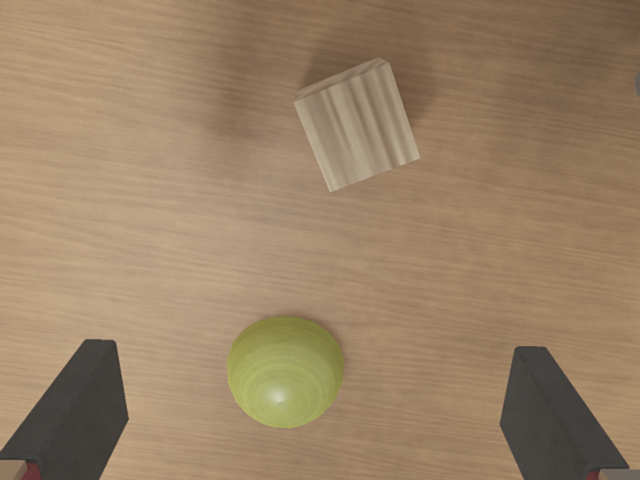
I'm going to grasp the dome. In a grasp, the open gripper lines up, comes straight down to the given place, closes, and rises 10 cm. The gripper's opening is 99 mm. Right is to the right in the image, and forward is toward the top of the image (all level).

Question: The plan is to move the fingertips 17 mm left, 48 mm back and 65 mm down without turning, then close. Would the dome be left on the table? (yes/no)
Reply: yes

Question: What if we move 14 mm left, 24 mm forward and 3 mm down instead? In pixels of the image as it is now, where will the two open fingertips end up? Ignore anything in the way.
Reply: [54, 292] and [456, 299]
